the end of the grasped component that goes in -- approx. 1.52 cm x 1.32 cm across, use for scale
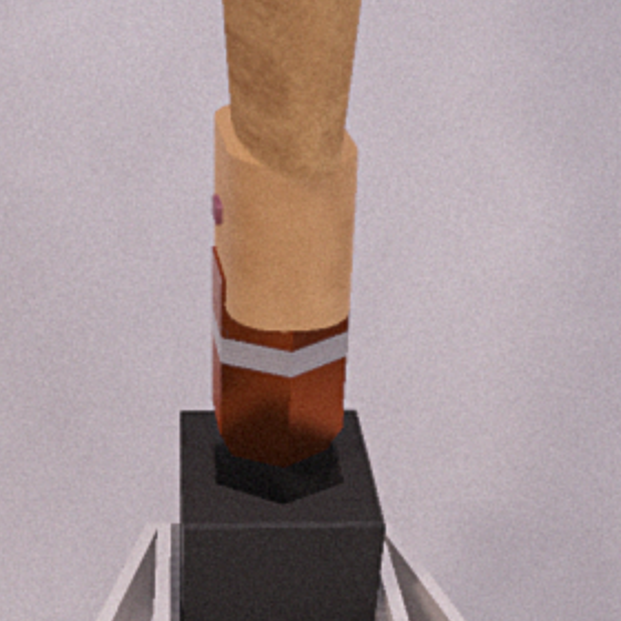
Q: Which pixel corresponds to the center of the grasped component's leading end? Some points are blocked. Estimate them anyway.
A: [275, 437]
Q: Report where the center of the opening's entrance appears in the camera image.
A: [276, 462]
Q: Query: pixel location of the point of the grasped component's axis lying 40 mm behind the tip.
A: [285, 85]
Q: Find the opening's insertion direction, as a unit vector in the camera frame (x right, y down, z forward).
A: [0.00, 0.81, 0.58]
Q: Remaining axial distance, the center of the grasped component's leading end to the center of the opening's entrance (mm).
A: 1.7 mm
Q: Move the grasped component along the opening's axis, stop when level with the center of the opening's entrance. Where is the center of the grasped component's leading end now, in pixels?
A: [274, 450]
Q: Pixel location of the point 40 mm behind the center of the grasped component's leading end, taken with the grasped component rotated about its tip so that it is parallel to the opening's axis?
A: [290, 85]
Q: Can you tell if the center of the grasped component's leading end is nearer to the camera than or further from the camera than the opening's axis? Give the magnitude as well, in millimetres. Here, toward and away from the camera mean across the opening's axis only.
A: Further, 2.4 mm
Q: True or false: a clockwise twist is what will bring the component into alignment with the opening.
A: True
